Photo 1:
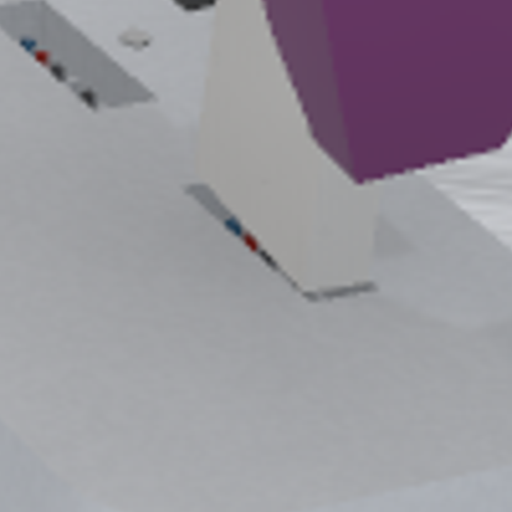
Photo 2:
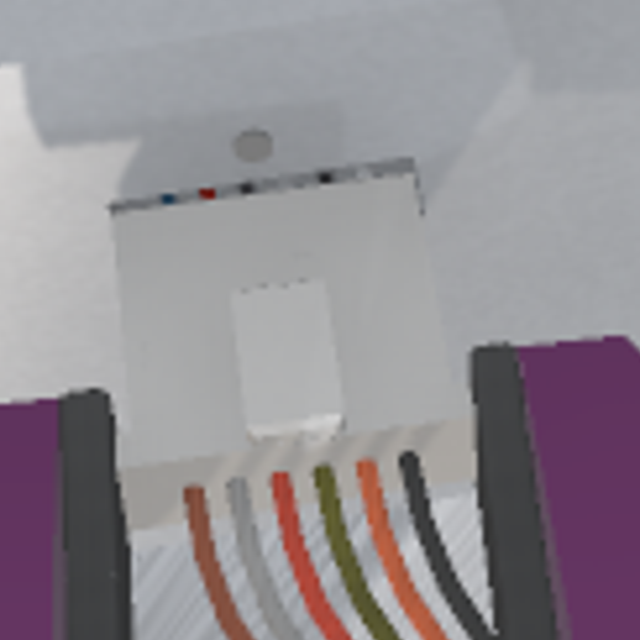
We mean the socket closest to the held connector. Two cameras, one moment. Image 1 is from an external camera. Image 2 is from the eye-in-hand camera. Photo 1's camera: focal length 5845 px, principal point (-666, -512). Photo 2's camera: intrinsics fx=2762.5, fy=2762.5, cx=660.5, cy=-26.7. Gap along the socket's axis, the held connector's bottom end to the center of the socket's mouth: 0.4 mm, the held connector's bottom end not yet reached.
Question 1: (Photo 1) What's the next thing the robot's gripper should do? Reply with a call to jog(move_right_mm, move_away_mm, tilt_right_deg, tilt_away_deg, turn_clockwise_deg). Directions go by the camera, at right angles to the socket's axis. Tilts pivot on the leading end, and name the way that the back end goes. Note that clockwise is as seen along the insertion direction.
jog(0.1, -0.1, -1, 2, -5)
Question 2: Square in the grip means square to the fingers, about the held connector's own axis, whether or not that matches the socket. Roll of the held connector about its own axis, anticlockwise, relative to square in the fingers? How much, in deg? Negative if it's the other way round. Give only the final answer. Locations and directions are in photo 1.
0
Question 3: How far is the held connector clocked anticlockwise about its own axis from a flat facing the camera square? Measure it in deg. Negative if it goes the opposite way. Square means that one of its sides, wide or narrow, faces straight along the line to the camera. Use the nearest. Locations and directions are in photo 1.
32
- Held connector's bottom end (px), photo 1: (278, 229)
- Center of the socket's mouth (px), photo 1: (278, 237)
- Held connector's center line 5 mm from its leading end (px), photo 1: (288, 161)
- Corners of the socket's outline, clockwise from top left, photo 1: (181, 187), (246, 174), (378, 288), (311, 302)
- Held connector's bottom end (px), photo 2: (266, 217)
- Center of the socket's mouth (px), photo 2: (268, 211)
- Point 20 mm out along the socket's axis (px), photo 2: (296, 543)
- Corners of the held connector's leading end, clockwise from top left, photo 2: (111, 208), (412, 168), (414, 226), (120, 266)
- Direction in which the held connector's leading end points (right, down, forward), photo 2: [-0.20, -0.69, 0.69]
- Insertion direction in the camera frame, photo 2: [-0.16, -0.70, 0.70]
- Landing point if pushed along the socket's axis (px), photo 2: (265, 211)
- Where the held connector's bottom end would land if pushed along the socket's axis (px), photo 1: (277, 236)
